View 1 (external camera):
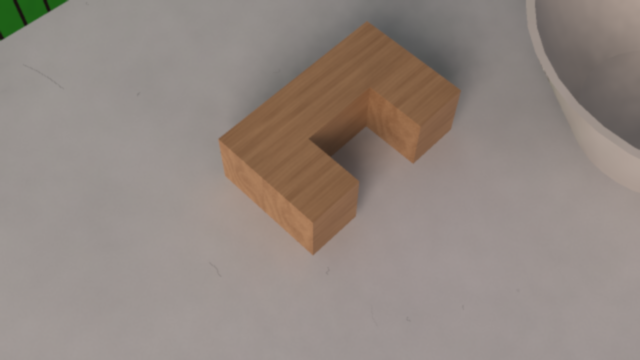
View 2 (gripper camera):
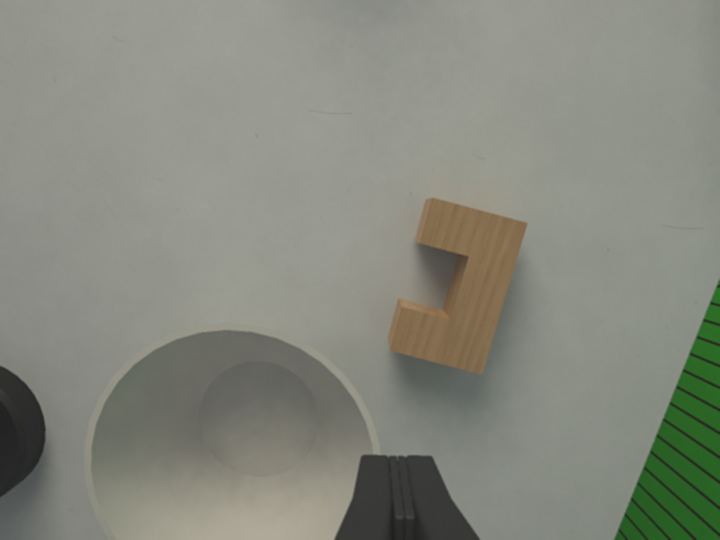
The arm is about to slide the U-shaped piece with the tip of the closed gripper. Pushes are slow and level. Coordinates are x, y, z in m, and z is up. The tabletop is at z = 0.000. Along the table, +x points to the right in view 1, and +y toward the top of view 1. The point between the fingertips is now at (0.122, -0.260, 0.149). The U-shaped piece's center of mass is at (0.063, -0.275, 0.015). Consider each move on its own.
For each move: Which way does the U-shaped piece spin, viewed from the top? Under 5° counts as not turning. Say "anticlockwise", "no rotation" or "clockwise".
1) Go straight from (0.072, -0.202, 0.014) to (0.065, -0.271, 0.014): clockwise
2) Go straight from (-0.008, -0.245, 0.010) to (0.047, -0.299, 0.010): anticlockwise
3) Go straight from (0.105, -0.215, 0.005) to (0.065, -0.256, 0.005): anticlockwise
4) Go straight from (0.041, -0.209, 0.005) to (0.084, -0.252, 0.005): clockwise
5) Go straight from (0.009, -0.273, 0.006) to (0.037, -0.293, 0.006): anticlockwise
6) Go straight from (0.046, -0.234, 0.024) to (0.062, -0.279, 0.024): no rotation
